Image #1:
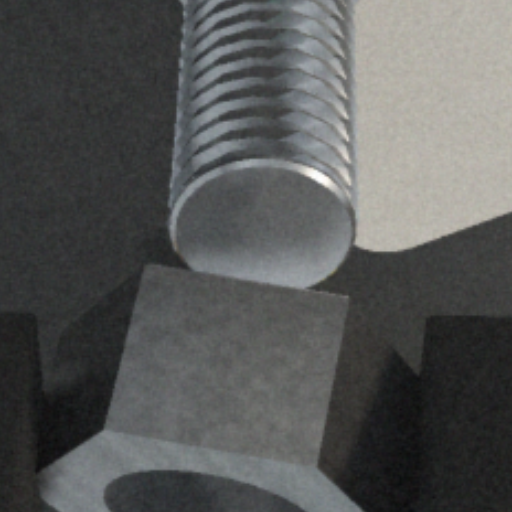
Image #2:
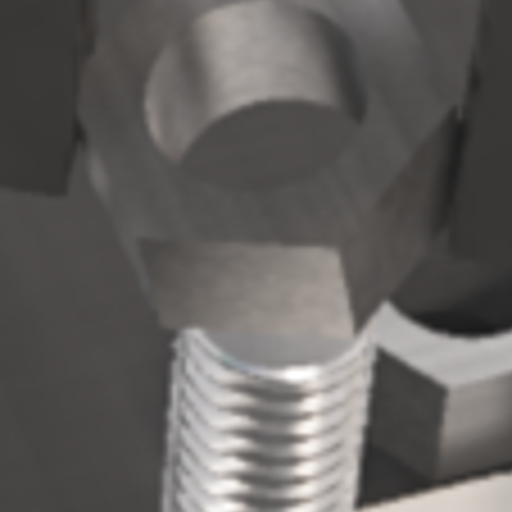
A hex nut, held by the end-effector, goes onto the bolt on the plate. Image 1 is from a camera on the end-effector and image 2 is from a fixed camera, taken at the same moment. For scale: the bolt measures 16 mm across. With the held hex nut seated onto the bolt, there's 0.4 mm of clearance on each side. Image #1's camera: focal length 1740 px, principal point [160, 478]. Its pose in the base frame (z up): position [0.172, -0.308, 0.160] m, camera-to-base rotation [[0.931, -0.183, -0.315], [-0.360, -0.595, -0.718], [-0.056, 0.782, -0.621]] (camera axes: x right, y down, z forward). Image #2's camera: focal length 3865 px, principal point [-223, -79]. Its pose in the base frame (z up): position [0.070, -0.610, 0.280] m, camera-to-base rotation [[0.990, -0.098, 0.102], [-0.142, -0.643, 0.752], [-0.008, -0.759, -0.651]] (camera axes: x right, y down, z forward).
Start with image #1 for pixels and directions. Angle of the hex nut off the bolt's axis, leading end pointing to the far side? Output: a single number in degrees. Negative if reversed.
-15
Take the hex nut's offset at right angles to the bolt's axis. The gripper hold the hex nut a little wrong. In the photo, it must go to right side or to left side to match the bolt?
Right side
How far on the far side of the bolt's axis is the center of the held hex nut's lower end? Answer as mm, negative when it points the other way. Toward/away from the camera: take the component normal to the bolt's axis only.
0.8
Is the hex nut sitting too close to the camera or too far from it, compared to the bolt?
Too far
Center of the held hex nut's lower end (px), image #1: [246, 359]
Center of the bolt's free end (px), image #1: [263, 233]
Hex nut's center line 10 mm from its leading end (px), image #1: [221, 475]
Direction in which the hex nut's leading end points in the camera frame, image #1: [0.21, -0.90, 0.38]
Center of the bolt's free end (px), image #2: [279, 304]
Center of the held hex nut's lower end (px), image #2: [278, 189]
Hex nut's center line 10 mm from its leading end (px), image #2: [262, 120]
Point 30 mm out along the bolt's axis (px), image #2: [309, 23]
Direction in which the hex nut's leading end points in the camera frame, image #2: [0.22, 0.57, 0.79]
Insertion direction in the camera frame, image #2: [0.01, 0.76, 0.65]
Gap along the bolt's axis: 13.3 mm
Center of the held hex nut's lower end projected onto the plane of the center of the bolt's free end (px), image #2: [265, 309]
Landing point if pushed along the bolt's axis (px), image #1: [250, 240]
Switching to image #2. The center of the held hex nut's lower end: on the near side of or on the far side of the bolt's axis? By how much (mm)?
Near side, 0.8 mm
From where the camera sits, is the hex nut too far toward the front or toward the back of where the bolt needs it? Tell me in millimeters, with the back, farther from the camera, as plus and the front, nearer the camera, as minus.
-0.8 mm
